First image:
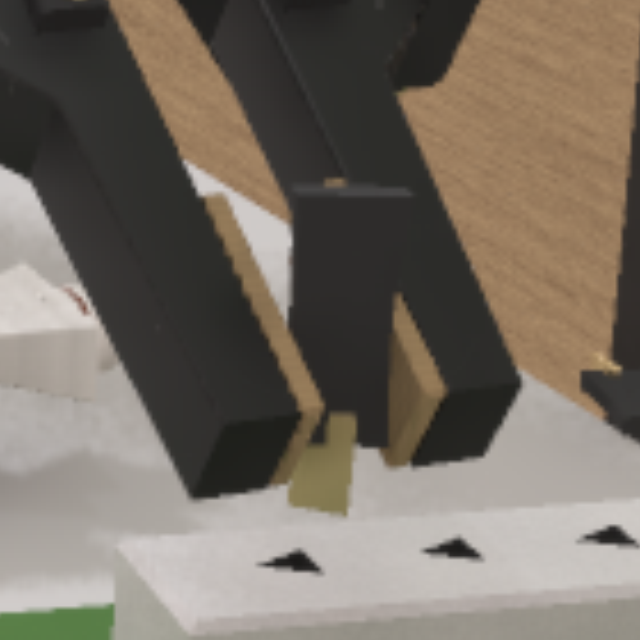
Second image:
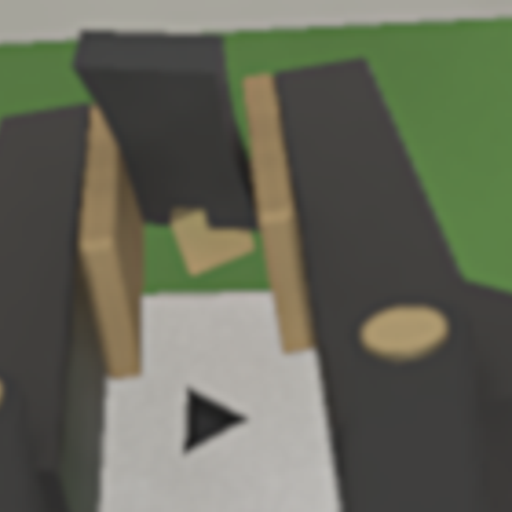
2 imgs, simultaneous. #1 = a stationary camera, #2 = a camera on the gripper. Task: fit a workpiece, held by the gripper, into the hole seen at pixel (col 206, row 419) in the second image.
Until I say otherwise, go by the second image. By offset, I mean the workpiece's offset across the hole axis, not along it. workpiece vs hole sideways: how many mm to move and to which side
5.2 mm, left
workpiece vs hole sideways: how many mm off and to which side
5.2 mm, right
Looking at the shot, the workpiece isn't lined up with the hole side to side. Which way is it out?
Right
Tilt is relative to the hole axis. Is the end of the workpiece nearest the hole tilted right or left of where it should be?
right
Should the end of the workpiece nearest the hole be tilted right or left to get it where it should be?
left
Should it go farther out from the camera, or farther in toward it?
Farther in toward the camera, 10.3 mm.
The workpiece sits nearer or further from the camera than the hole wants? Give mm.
Further, 10.3 mm.
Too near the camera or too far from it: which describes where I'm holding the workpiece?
Too far from it.
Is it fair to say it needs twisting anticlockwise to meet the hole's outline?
Yes
